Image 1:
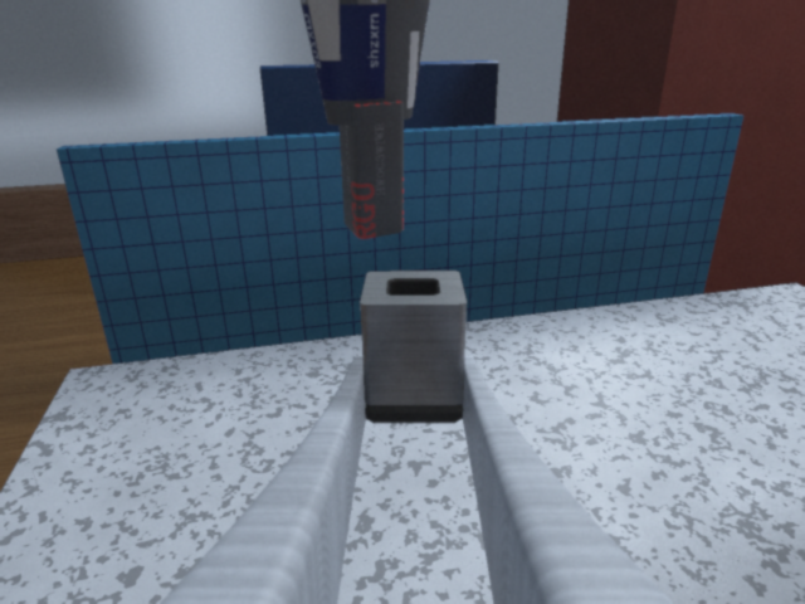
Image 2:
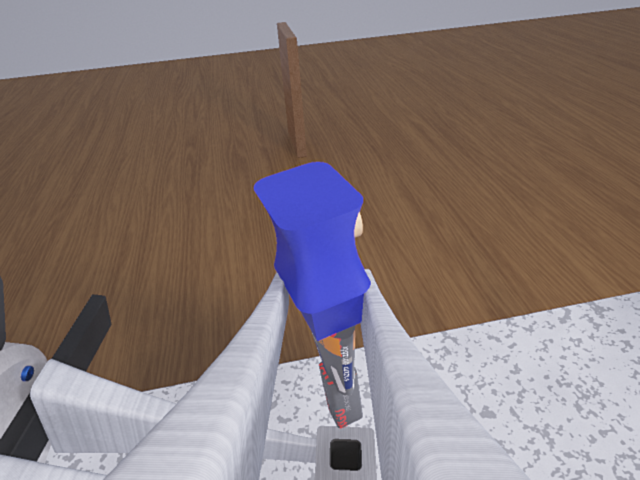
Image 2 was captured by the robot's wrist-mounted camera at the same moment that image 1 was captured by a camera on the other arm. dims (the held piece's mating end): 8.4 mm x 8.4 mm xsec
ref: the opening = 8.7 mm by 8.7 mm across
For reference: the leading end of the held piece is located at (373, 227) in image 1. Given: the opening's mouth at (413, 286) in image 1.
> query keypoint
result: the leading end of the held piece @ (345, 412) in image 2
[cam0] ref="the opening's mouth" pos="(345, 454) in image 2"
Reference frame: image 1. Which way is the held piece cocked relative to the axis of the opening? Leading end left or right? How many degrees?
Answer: Left, 1°
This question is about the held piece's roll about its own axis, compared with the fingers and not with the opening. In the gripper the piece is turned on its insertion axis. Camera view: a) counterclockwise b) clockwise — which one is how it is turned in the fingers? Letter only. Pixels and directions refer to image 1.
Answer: a
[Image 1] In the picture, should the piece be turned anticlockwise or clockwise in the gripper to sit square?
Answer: clockwise
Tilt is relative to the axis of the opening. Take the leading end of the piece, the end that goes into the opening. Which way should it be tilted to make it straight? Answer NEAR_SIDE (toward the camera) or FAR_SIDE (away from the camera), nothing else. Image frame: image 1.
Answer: NEAR_SIDE
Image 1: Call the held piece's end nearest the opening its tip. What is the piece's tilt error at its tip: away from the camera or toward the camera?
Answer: The tip is off by 8° away from the camera.
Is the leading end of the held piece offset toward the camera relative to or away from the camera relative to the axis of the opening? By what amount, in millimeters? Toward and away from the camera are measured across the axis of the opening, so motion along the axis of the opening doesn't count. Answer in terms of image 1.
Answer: Toward, 0.3 mm
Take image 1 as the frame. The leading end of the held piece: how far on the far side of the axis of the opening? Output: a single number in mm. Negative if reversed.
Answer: -0.3
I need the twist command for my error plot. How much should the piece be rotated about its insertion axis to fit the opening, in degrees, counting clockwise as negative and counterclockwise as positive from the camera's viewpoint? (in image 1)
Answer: -26°
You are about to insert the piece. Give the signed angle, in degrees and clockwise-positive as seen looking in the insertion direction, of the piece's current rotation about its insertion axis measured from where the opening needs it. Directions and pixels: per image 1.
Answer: -26°
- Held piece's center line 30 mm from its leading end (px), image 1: (368, 36)
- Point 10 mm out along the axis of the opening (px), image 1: (412, 232)
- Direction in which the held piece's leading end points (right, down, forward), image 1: [0.00, 0.87, 0.49]
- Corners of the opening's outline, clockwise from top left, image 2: (331, 439), (359, 441), (360, 469), (330, 468)
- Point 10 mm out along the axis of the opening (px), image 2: (347, 436)
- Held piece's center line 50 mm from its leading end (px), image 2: (323, 290)
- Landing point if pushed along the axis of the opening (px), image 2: (344, 432)
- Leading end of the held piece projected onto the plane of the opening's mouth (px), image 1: (375, 287)
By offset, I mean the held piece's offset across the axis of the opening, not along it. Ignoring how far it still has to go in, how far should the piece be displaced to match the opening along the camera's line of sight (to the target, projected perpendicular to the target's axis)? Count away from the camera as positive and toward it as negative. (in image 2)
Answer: -6.7 mm
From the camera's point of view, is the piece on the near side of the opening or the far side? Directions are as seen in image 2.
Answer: The far side.
